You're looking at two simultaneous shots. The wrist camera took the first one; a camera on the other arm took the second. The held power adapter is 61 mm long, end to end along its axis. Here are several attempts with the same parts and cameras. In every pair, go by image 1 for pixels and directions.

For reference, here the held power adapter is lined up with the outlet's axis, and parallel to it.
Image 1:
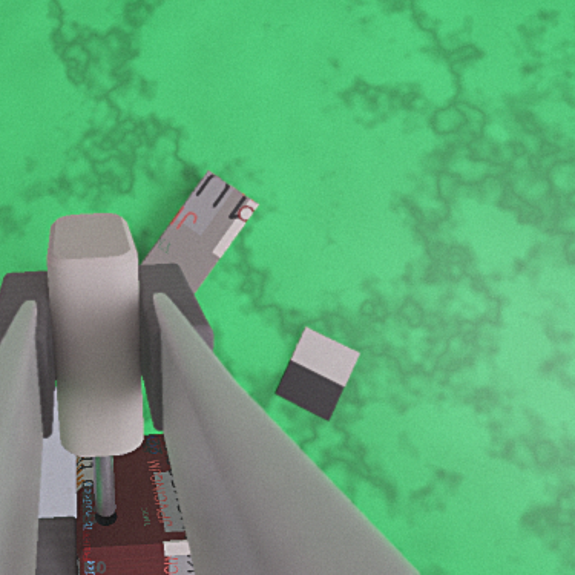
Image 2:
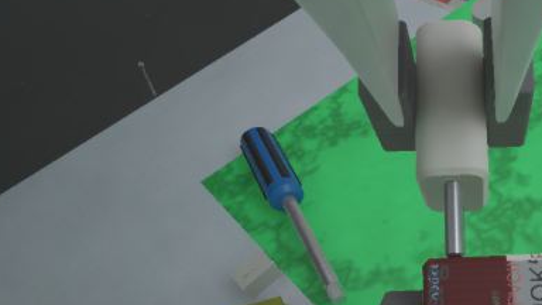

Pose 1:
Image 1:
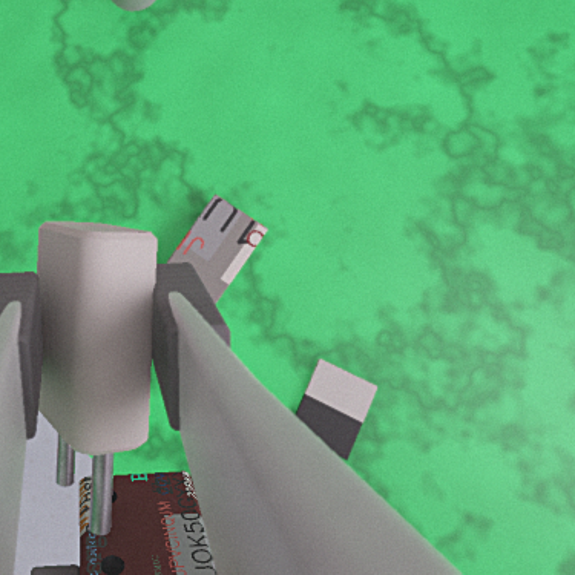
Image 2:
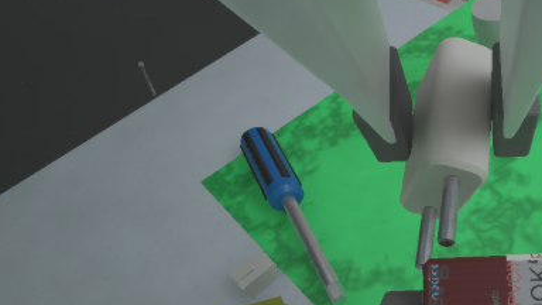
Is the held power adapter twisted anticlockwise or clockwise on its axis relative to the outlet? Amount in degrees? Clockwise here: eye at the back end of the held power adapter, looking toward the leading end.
anticlockwise, 23°
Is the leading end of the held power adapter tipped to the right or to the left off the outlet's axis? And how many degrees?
left, 6°
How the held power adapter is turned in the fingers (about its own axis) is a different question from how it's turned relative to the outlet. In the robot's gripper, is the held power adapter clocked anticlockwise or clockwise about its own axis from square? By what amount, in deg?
anticlockwise, 23°
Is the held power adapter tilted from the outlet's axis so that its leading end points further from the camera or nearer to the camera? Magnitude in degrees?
nearer, 10°
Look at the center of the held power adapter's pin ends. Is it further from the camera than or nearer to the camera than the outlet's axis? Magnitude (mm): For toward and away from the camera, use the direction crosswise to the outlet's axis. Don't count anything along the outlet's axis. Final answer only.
further, 2.0 mm
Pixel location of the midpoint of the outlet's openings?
(109, 528)
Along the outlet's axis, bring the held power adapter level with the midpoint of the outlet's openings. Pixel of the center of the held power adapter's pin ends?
(82, 522)
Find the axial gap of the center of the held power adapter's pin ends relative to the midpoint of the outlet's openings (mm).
4.4 mm

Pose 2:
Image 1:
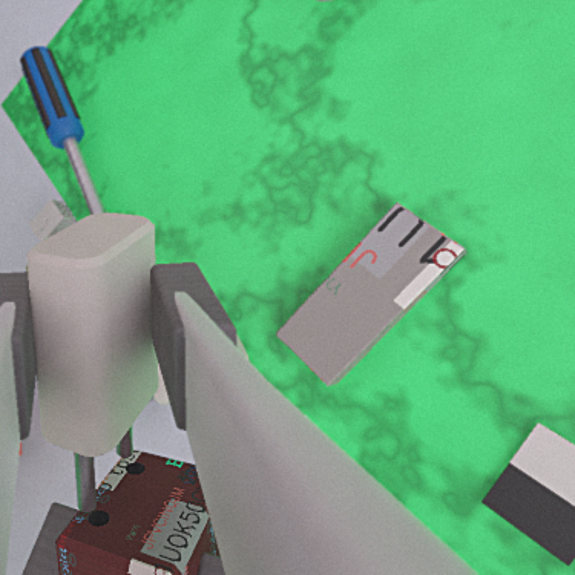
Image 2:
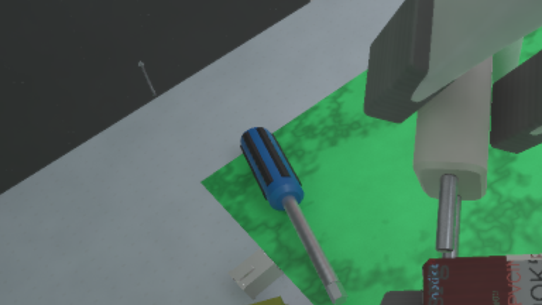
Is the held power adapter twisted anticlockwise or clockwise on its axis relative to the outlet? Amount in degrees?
0°
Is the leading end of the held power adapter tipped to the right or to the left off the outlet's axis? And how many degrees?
left, 2°
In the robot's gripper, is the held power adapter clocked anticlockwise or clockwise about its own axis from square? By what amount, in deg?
clockwise, 31°
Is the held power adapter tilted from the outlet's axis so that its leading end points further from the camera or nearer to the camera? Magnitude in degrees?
further, 6°
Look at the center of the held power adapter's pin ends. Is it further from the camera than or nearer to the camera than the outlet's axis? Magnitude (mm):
further, 0.4 mm
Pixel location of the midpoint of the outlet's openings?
(118, 491)
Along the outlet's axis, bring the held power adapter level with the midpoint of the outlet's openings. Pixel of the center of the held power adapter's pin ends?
(108, 491)
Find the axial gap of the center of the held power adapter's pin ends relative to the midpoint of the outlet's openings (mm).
3.5 mm

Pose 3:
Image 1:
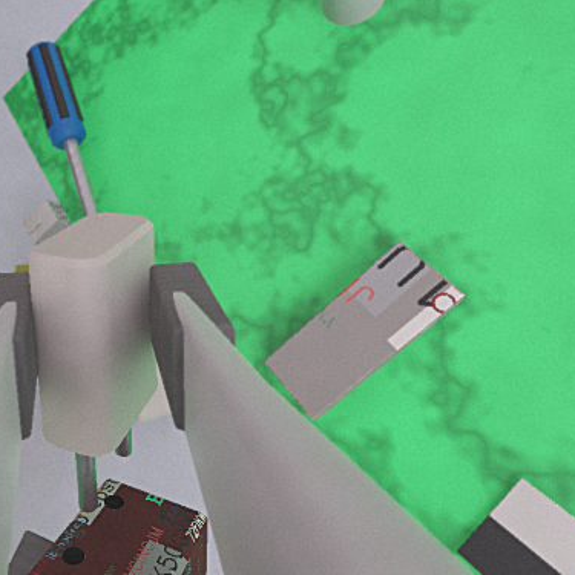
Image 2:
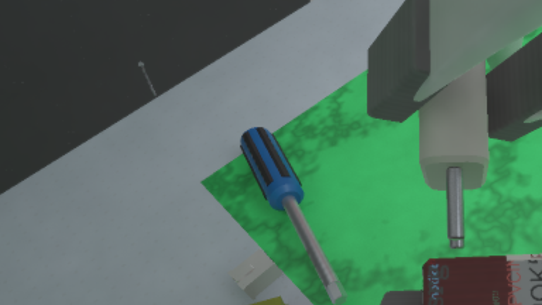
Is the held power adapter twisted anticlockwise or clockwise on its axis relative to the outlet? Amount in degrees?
anticlockwise, 2°
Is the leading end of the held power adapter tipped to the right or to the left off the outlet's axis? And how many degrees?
right, 2°
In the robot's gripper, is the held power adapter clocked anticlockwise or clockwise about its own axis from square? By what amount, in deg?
clockwise, 30°
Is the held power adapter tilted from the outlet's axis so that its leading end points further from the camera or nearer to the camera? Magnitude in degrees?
further, 5°
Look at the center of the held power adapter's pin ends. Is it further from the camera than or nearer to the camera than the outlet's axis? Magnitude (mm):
further, 5.5 mm
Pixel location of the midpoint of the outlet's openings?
(94, 527)
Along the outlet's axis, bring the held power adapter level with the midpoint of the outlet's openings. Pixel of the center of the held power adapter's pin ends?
(107, 510)
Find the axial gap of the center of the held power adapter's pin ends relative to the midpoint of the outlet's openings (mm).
8.4 mm

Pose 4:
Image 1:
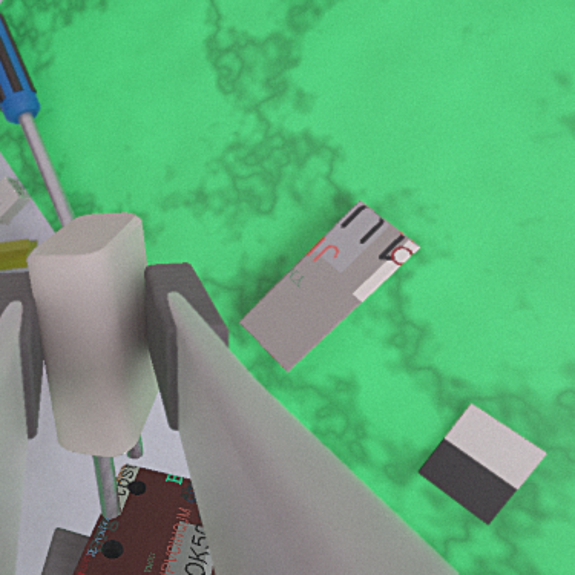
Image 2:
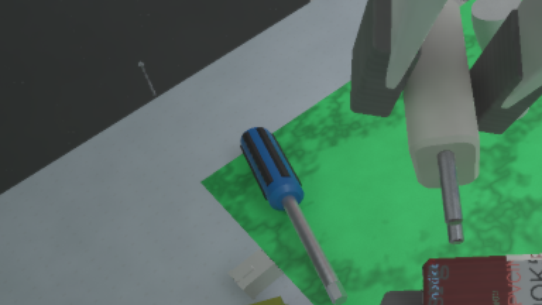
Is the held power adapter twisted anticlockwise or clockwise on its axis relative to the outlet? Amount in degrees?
anticlockwise, 1°
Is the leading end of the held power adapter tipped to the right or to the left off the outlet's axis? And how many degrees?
right, 5°
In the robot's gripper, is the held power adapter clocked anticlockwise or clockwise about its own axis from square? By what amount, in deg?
clockwise, 22°
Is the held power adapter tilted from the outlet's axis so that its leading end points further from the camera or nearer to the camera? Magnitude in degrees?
nearer, 2°
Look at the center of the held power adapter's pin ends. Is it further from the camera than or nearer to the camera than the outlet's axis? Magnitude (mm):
0.0 mm
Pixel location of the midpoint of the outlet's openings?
(125, 516)
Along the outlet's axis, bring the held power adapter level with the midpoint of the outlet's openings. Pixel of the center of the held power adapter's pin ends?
(125, 516)
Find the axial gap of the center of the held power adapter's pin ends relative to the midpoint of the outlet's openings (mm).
9.7 mm

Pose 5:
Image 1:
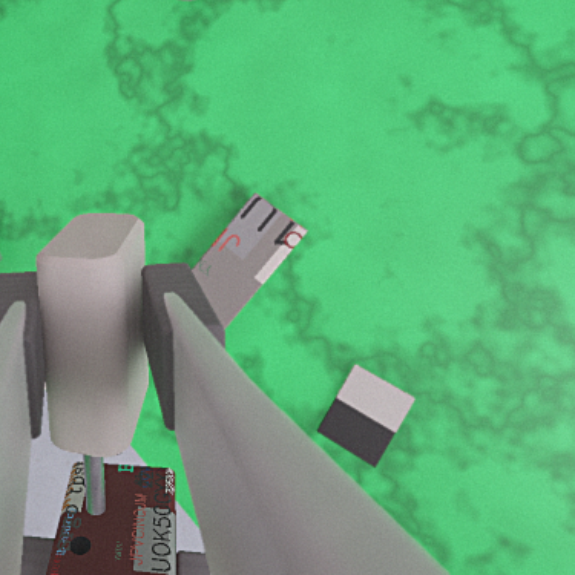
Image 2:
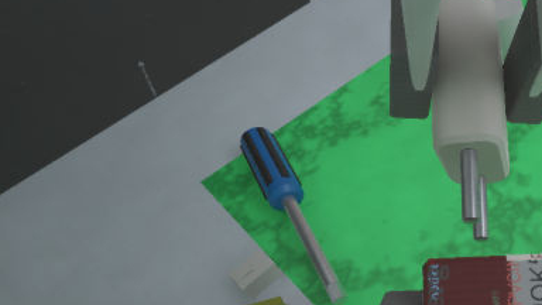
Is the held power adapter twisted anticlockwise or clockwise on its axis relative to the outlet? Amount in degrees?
clockwise, 7°
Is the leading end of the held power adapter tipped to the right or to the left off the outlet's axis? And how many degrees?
0°
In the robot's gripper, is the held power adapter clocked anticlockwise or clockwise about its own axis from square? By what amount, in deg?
clockwise, 17°
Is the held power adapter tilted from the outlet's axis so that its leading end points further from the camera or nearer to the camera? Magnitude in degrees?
0°
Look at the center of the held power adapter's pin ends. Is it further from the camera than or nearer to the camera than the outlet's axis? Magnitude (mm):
nearer, 0.8 mm
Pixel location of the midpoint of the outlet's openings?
(86, 511)
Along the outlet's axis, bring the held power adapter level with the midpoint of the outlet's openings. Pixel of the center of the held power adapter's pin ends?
(108, 513)
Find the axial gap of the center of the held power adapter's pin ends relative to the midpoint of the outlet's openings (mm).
10.0 mm
